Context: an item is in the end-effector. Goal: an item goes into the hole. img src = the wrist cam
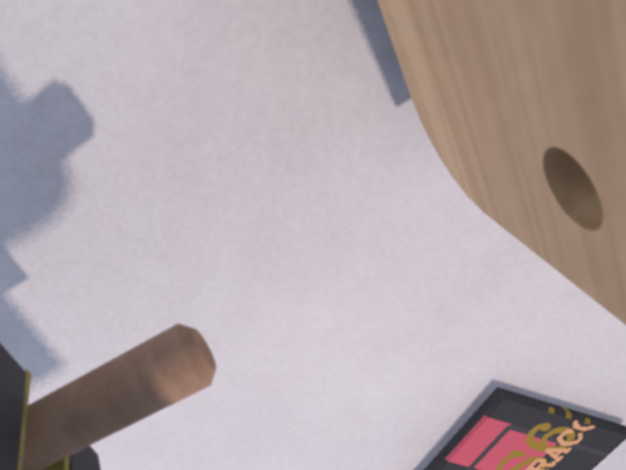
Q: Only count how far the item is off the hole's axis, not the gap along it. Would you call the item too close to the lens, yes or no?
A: No

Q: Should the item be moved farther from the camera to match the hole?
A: No

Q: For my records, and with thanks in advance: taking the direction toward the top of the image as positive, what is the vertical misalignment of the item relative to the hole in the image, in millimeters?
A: +1.8 mm

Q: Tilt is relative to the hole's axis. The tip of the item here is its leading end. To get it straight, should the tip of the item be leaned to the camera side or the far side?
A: Lean it 3.1° to the far side.
